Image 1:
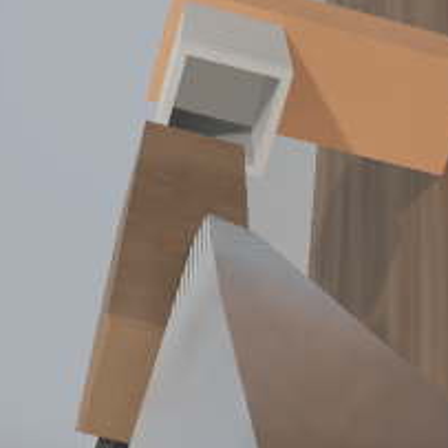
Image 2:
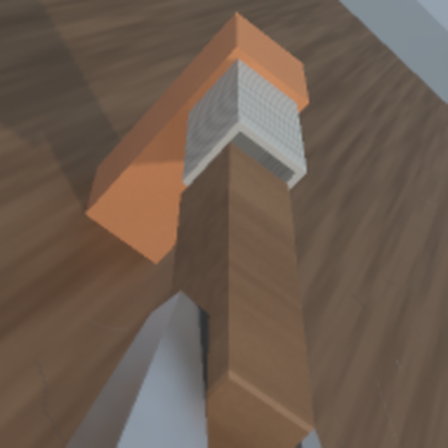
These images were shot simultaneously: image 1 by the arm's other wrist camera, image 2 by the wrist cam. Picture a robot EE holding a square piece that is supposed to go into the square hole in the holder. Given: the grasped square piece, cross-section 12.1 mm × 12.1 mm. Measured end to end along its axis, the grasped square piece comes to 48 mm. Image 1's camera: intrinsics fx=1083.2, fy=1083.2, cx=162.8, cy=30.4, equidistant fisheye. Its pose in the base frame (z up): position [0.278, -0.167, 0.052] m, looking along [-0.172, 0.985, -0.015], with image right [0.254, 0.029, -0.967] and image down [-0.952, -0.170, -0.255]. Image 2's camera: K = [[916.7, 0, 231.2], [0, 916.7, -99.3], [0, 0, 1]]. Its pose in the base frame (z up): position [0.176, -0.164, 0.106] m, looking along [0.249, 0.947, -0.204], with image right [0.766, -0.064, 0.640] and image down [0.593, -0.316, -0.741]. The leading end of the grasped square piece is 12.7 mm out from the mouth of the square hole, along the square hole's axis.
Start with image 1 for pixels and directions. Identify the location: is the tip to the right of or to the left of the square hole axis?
left

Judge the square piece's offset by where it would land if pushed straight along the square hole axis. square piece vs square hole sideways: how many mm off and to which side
4.6 mm, left

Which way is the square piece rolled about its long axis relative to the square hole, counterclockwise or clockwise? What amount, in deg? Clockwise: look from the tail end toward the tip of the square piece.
counterclockwise, 0.1°

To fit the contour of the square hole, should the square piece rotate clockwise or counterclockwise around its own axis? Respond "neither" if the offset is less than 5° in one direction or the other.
neither

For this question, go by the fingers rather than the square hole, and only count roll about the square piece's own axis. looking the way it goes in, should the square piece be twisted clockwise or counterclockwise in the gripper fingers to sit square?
clockwise

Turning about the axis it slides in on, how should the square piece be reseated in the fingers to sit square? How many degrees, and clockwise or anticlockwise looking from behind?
9.5 degrees clockwise

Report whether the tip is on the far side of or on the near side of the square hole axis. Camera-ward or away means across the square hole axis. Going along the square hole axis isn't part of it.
far side
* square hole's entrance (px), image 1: [221, 111]
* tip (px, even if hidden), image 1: [182, 176]
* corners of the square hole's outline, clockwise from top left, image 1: [187, 54], [281, 79], [254, 167], [162, 143]
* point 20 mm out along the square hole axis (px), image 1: [221, 167]
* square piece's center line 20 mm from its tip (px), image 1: [175, 248]
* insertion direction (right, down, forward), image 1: [0.05, -0.25, 0.97]
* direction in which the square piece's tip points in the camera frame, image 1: [0.05, -0.25, 0.97]
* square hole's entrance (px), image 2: [244, 177]
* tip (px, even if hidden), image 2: [234, 188]
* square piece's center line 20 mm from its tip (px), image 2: [235, 270]
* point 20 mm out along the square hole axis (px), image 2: [246, 250]
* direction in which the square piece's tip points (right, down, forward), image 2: [0.00, -0.27, 0.96]
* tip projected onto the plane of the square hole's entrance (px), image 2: [234, 146]
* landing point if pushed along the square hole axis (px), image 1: [185, 140]

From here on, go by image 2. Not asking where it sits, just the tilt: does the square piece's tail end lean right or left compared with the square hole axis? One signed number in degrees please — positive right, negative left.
0.0
